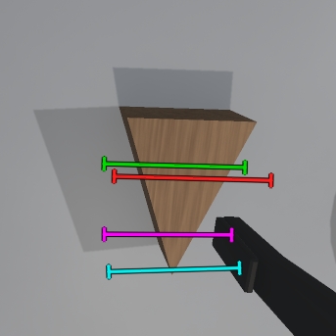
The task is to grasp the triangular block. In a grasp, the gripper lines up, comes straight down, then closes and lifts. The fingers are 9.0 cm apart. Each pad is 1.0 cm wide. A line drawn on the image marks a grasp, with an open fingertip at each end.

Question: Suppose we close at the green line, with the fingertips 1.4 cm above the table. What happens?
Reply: It's held firmly, and lifts cleanly.
